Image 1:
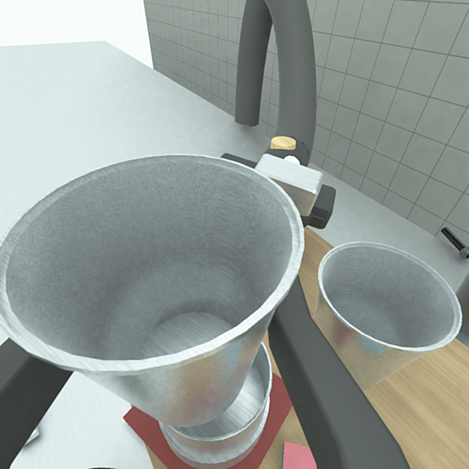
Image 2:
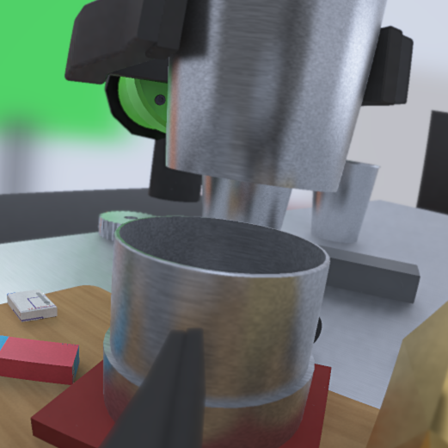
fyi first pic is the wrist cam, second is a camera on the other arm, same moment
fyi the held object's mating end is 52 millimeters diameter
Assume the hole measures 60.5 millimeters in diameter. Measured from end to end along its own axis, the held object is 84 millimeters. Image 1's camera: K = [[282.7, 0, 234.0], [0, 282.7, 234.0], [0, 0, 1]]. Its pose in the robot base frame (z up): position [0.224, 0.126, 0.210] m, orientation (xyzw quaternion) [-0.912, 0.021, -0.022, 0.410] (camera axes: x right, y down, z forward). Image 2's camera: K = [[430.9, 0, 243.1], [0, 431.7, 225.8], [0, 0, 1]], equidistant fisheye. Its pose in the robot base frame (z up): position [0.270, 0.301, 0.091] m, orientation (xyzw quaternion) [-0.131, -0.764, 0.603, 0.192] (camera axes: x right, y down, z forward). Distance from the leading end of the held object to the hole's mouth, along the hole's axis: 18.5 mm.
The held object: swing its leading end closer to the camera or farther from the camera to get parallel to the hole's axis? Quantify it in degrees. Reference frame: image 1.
1.1 degrees closer
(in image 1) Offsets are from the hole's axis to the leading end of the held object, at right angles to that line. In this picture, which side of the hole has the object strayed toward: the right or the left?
It has strayed toward the left.
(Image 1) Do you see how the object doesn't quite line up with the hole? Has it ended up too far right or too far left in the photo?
It's ended up too far left.
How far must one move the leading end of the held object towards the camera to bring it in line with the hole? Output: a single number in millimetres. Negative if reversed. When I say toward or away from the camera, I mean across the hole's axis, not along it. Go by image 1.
-3.1
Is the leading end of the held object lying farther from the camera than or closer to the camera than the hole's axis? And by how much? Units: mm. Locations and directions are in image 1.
3.1 mm closer
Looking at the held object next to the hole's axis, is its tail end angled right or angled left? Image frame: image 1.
Left
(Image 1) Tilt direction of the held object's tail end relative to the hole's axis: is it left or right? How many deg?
1.5 degrees left
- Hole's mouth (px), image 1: (211,367)
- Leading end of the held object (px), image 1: (191,360)
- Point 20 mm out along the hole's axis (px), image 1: (210,349)
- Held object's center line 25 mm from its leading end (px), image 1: (185,334)
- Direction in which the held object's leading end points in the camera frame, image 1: [0.00, 0.73, 0.68]
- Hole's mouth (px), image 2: (223,239)
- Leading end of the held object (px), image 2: (251,176)
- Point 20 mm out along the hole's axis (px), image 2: (232,171)
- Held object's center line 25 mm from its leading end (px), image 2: (263,95)
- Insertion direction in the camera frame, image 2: [-0.13, 0.97, 0.20]
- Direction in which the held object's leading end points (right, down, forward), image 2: [-0.15, 0.97, 0.17]
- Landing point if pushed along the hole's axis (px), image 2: (243,236)
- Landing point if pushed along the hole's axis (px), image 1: (194,377)
